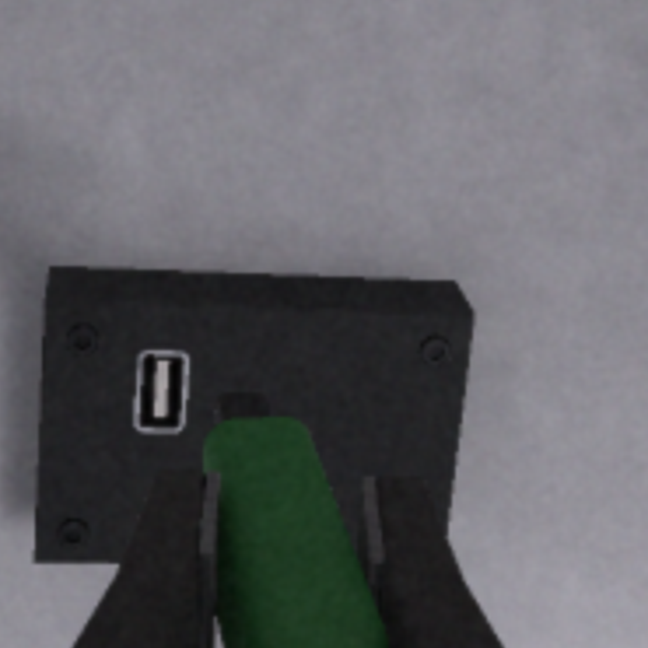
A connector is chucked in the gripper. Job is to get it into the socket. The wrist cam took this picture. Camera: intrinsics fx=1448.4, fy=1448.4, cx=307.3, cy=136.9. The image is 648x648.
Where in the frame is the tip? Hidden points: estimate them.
(239, 435)

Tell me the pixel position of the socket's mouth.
(161, 391)

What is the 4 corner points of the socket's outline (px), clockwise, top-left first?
(142, 354), (185, 355), (180, 428), (138, 427)

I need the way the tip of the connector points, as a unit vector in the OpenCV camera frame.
[-0.18, -0.28, 0.94]

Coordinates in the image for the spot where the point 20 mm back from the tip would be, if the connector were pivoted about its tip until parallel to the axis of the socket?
(254, 532)

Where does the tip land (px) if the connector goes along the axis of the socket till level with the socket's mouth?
(216, 290)

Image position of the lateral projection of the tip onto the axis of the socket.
(170, 558)

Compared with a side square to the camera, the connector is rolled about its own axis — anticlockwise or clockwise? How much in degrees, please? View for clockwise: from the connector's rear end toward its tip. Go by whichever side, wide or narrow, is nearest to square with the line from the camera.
16 deg clockwise

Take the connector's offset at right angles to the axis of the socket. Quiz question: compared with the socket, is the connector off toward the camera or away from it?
Toward it

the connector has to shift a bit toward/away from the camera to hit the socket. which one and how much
away, 14 mm

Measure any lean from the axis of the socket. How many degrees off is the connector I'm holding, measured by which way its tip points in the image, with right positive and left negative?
-4°

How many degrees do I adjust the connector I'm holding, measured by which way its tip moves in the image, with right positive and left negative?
4°
